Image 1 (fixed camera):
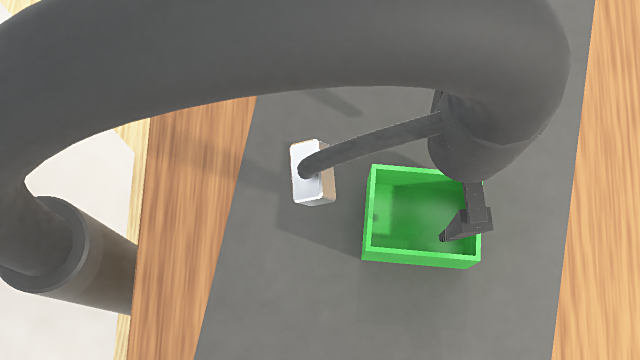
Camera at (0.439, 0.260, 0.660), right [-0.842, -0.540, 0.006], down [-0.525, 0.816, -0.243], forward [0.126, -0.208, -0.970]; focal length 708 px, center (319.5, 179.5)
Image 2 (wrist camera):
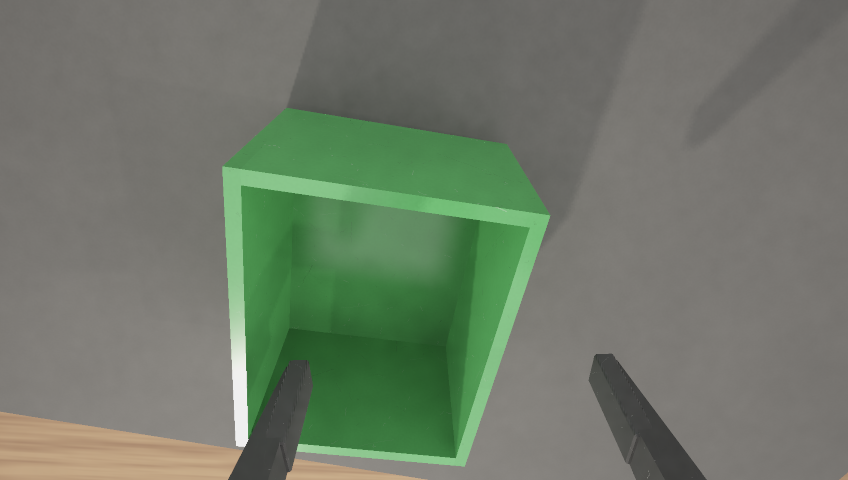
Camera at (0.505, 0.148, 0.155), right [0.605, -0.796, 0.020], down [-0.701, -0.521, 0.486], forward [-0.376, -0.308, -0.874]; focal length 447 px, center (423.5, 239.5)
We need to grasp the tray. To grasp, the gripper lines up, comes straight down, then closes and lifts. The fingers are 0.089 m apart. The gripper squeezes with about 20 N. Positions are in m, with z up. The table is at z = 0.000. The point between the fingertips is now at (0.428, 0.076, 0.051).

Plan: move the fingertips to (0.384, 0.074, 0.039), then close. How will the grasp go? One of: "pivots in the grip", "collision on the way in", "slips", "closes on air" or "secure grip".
slips

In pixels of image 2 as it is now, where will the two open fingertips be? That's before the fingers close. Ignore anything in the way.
(262, 418) and (496, 413)
